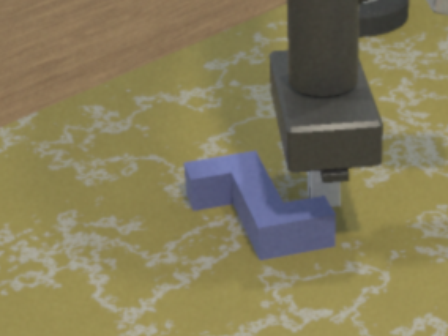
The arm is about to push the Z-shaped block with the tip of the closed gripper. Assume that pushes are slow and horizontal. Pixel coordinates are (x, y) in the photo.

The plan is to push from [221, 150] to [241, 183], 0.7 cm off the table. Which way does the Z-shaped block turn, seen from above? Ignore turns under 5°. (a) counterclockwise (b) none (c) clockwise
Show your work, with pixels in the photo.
In the photo, it goes mostly down.
The center of mass is at [257, 203]. Projected to the push's height, it's at [258, 210].
The push's line passes through the center of mass.
Pushing down, through the center of mass, slides it with almost no turn.
Answer: b
